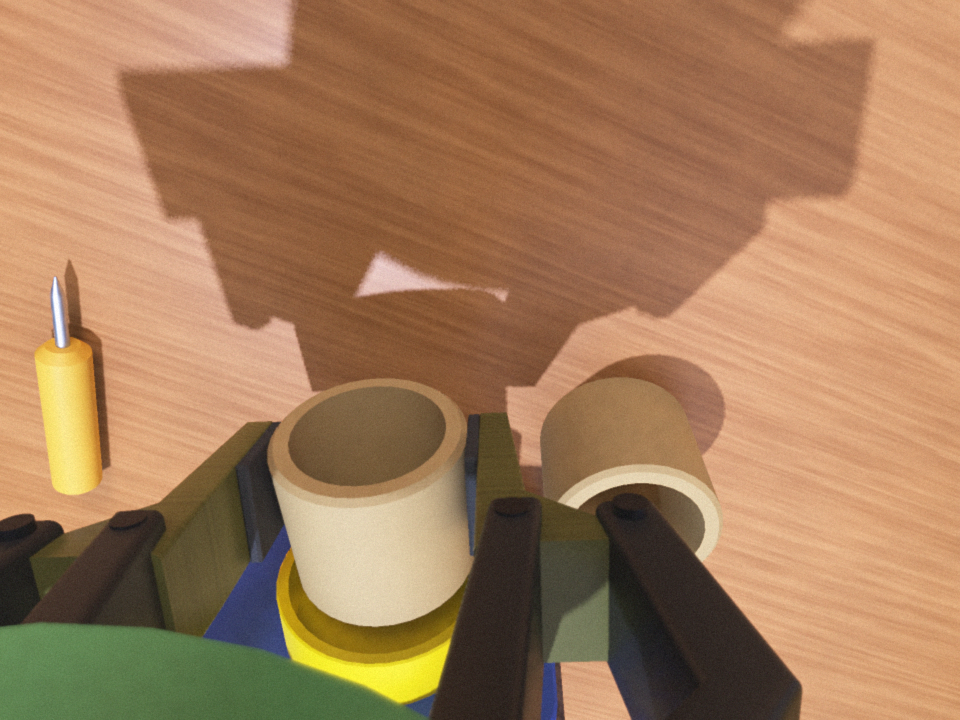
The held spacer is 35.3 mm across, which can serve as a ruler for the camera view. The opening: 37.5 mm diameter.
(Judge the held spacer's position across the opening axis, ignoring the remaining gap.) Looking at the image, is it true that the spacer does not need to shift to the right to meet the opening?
Yes
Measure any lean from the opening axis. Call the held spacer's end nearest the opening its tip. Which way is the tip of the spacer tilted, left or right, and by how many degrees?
Right, 3.6 degrees
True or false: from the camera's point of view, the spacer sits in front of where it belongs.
False
